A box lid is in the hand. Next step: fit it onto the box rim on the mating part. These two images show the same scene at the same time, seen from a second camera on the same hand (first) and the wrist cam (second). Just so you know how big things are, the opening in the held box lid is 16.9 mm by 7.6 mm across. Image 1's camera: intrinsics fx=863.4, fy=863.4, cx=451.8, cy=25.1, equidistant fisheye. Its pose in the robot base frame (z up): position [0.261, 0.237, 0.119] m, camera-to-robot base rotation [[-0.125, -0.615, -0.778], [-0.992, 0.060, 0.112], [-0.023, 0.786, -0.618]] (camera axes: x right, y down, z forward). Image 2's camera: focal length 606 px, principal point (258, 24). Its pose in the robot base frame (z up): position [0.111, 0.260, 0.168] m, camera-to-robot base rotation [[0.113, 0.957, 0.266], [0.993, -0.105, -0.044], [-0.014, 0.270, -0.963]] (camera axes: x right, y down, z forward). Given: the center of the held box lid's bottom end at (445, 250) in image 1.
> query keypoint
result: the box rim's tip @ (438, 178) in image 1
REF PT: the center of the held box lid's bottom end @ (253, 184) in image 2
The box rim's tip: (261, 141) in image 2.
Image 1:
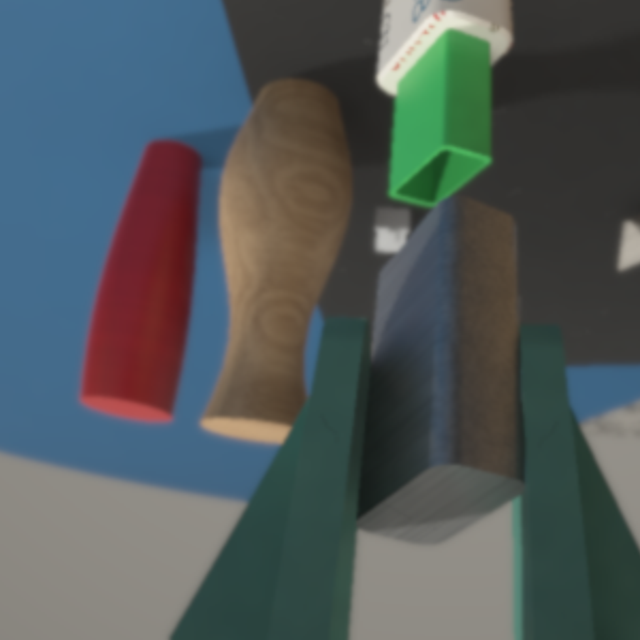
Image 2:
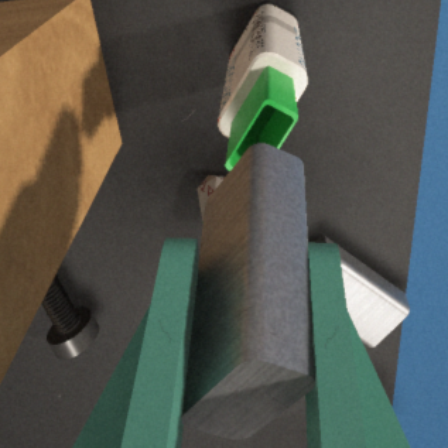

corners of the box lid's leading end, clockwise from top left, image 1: (449, 187), (523, 218), (442, 304), (373, 279)
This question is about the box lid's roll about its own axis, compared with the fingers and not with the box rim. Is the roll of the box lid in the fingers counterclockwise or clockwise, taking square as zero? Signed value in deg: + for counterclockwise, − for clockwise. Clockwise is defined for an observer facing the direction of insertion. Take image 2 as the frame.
-28
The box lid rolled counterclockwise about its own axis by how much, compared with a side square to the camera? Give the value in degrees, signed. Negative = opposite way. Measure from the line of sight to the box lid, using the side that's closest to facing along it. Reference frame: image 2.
-28
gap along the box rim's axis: 11.3 mm
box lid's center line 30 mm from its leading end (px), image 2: (246, 366)
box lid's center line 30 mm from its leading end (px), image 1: (437, 470)
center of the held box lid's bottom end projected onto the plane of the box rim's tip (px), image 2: (254, 152)
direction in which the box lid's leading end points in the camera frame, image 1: [0.02, -0.56, 0.83]
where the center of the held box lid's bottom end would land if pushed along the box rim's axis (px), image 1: (447, 169)
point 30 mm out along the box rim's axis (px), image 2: (259, 240)
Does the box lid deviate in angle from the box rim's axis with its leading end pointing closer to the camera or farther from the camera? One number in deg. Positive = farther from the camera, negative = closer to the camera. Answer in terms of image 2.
-18
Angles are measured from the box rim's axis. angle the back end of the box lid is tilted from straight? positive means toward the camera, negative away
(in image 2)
-18°
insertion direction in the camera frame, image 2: [0.01, -0.27, 0.96]
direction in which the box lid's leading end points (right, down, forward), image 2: [0.02, -0.56, 0.83]
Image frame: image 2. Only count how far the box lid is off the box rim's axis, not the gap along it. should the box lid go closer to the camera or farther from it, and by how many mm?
closer to the camera, 2.3 mm
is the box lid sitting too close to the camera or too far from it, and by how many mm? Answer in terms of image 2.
too far from the camera, 2.3 mm
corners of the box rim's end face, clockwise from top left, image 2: (266, 97), (300, 115), (256, 184), (223, 167)
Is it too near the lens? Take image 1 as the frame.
Yes
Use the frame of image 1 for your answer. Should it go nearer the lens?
No
